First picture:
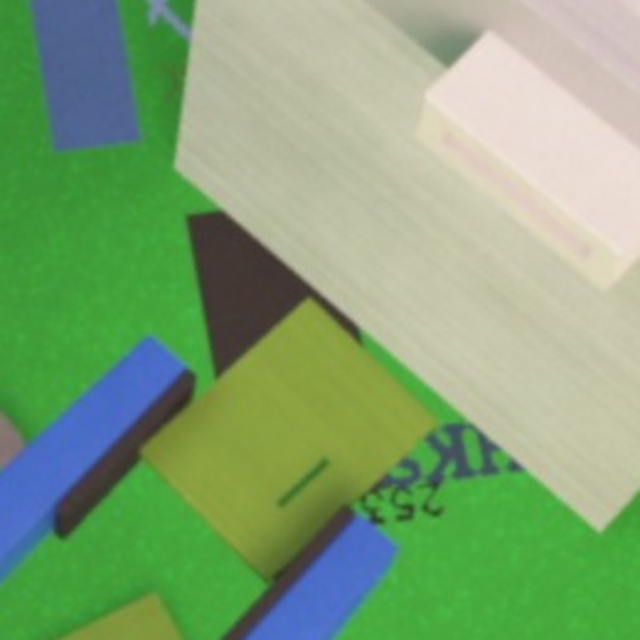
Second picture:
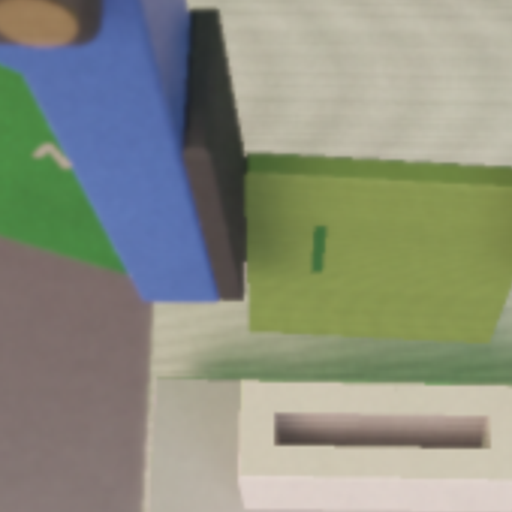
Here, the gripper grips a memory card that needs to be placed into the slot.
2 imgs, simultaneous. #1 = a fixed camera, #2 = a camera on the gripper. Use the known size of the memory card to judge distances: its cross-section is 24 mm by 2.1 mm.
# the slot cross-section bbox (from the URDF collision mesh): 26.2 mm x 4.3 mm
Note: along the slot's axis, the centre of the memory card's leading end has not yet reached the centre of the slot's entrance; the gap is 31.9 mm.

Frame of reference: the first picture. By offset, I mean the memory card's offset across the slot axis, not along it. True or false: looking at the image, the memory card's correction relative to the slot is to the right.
False
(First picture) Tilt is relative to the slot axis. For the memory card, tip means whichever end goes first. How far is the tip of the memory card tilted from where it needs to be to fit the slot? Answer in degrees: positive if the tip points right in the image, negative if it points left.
+3°
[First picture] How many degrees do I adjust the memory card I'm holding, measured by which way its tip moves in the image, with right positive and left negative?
-3°
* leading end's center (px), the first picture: (373, 360)
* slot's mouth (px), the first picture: (514, 193)
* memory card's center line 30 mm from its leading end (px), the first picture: (213, 507)
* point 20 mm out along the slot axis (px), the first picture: (419, 290)
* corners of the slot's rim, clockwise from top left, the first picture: (443, 127), (592, 248), (586, 261), (439, 140)
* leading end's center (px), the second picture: (369, 328)
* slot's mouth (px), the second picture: (382, 430)
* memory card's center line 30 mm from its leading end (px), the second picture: (396, 183)
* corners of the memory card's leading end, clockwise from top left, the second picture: (249, 313), (489, 324), (489, 344), (248, 332)
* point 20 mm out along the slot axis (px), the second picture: (387, 372)
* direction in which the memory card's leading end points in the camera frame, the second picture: [-0.07, 0.25, 0.97]
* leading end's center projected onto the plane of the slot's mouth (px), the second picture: (365, 428)
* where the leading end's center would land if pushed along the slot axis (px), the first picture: (526, 204)
